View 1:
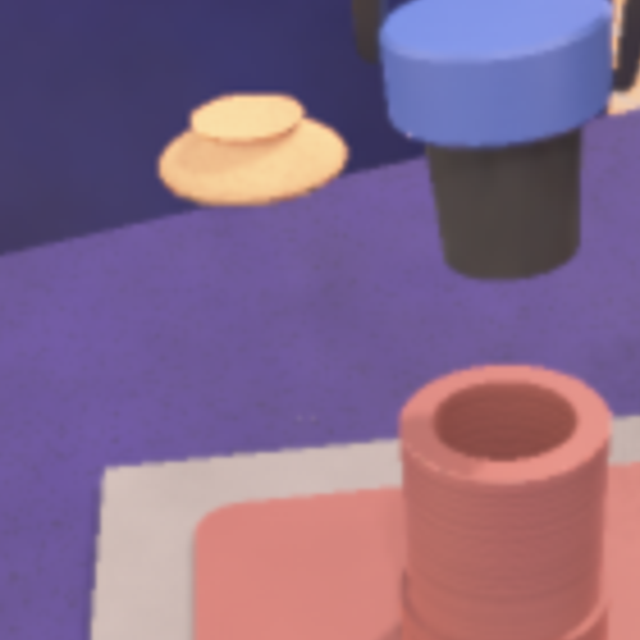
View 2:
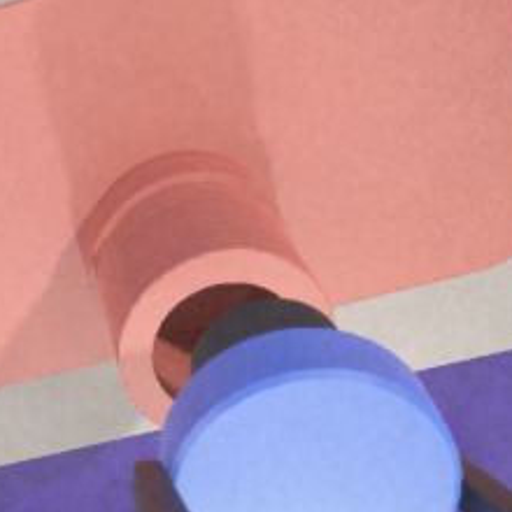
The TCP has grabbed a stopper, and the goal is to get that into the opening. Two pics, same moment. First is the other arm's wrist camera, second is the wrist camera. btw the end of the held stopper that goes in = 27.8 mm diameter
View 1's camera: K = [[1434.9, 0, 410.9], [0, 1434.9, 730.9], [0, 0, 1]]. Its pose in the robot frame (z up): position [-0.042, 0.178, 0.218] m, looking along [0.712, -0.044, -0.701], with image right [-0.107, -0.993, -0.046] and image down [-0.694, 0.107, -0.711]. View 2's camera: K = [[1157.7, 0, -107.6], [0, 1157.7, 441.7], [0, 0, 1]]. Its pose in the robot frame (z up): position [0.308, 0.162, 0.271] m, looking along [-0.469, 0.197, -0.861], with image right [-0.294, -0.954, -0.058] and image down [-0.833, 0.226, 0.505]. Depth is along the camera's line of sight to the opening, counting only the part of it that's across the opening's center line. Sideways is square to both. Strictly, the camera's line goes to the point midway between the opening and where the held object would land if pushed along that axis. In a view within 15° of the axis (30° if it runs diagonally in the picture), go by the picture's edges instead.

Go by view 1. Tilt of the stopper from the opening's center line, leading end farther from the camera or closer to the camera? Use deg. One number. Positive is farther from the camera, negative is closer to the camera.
-1.4

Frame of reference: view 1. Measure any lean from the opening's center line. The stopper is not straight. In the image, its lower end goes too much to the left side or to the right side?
right

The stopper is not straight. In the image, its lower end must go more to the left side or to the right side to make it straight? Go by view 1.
left

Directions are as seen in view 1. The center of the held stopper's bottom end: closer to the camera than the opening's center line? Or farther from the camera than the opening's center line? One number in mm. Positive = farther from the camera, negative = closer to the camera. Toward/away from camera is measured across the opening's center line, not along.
11.0

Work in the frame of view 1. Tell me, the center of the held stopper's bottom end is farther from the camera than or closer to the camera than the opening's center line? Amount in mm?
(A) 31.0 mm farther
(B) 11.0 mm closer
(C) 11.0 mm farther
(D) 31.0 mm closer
C

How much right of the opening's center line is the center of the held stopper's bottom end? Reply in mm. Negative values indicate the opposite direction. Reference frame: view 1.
1.2
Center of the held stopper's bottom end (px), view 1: (511, 249)
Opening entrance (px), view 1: (504, 419)
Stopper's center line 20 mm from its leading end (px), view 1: (503, 141)
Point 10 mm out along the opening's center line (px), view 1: (504, 374)
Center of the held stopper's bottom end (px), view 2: (267, 368)
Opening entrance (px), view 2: (226, 350)
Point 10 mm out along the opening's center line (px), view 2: (236, 374)
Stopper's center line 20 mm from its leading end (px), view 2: (286, 425)
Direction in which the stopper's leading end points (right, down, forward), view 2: [0.13, -0.49, 0.86]
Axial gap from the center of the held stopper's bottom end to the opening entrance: 29.6 mm
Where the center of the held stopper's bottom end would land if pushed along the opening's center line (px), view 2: (232, 297)
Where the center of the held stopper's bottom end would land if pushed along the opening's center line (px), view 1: (510, 389)

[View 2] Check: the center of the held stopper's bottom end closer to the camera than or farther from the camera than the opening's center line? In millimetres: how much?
9.8 mm closer

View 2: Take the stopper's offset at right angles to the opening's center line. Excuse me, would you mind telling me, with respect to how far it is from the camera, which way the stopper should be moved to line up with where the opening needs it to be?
Farther from the camera

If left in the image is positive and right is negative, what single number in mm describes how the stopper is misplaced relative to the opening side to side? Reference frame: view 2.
-5.2 mm

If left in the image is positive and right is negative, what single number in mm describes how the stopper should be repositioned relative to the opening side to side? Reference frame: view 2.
+5.2 mm
